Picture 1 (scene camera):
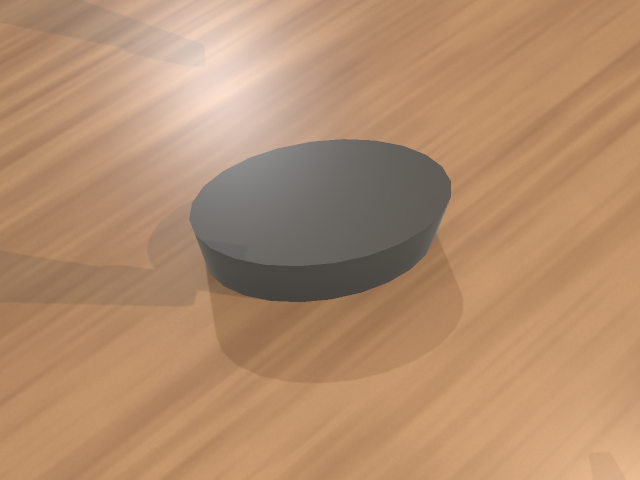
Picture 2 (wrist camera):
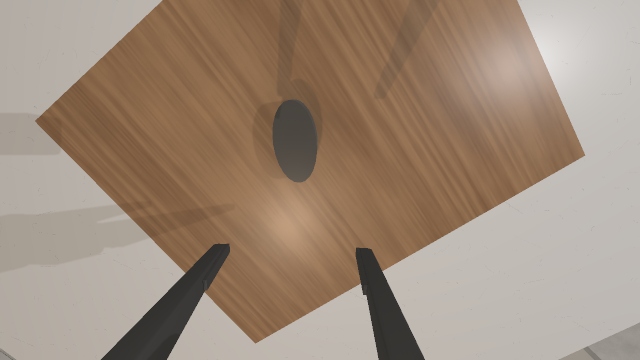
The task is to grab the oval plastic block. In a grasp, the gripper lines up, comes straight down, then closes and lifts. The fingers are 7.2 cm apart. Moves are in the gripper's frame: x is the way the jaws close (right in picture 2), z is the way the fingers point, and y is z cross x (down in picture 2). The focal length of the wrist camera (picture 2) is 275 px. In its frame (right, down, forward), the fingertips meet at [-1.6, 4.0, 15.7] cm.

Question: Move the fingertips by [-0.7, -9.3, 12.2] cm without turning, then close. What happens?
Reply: The fingers miss it, and close on air.

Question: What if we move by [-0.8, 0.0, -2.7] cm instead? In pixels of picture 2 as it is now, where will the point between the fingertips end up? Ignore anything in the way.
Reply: [271, 278]

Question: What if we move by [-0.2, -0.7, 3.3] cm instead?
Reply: [295, 214]

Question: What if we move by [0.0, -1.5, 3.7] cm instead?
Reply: [298, 201]

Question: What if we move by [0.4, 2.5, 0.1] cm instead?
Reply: [299, 284]

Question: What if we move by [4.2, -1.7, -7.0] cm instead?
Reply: [404, 325]

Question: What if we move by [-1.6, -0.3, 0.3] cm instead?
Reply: [265, 241]

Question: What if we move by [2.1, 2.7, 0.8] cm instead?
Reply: [328, 281]

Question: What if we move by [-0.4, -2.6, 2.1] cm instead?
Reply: [289, 194]
